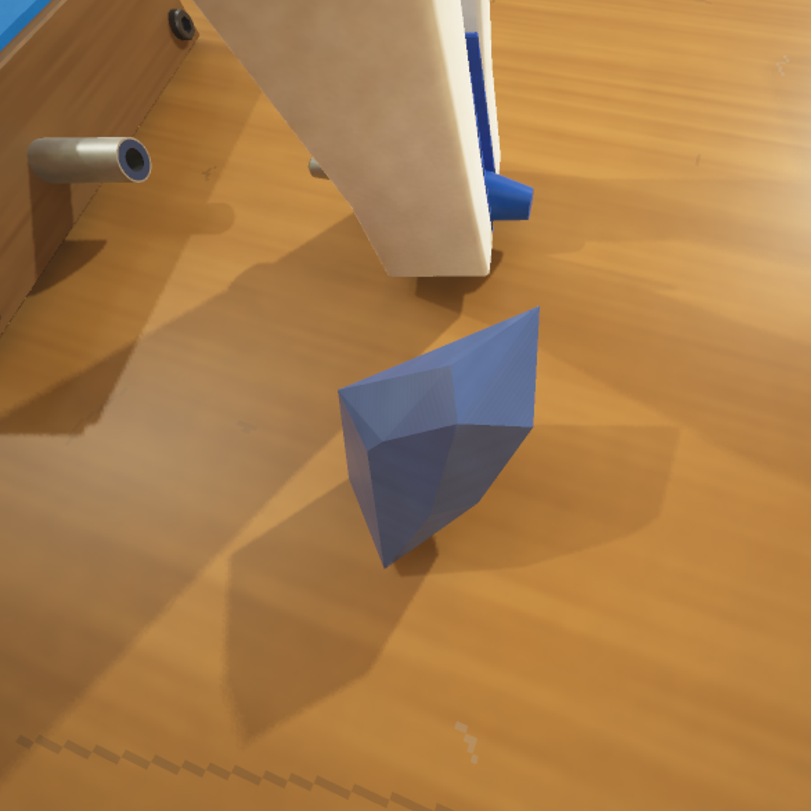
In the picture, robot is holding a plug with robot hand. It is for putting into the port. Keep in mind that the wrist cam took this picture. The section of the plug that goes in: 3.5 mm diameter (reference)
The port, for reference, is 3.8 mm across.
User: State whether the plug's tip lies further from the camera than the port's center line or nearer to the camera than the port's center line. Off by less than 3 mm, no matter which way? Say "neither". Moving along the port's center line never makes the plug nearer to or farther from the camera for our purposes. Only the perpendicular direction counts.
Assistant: neither
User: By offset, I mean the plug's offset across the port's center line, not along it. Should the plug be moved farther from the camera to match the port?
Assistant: Yes
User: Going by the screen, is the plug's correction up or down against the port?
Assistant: The correction is up on the screen.
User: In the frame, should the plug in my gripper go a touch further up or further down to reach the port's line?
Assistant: up
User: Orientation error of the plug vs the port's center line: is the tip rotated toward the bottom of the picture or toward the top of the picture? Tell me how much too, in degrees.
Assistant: 10.0° up
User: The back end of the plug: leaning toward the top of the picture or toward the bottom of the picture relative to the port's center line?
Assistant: Down
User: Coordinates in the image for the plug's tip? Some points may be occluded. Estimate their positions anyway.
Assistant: (311, 165)
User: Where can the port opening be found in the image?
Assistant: (134, 160)
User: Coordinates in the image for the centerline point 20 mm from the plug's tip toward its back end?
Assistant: (432, 186)
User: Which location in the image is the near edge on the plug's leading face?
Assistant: (308, 166)
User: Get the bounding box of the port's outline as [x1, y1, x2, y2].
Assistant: [125, 148, 143, 171]
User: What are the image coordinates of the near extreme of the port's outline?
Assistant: (125, 160)
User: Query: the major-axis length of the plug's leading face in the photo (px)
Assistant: 15
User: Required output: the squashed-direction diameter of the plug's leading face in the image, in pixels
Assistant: 7
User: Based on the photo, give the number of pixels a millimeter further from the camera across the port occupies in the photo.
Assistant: 4.6
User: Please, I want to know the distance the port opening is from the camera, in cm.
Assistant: 11.4 cm
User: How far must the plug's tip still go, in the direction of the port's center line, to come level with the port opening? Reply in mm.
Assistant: 30.9 mm
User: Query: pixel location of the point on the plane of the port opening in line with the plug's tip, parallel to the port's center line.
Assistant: (129, 167)
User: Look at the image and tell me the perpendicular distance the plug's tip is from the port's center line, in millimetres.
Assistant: 2.0
